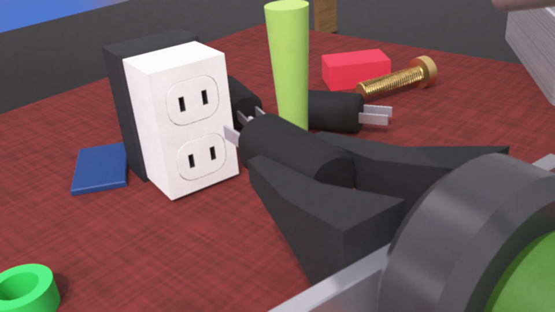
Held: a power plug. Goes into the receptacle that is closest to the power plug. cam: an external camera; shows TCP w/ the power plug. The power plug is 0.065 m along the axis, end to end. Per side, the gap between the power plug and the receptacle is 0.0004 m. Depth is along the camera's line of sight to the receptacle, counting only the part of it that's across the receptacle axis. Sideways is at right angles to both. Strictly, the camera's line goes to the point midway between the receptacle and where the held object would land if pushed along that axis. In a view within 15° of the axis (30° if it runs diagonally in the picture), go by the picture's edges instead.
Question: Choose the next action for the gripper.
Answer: It's lined up and straight, so push it straight in.
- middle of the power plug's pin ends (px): (237, 127)
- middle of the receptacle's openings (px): (193, 100)
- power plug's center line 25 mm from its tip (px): (269, 146)
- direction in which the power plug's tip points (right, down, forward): [-0.57, -0.36, 0.74]
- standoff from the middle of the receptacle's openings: 0.0426 m
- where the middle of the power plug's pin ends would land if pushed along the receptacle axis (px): (193, 100)
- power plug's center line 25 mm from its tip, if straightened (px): (269, 146)
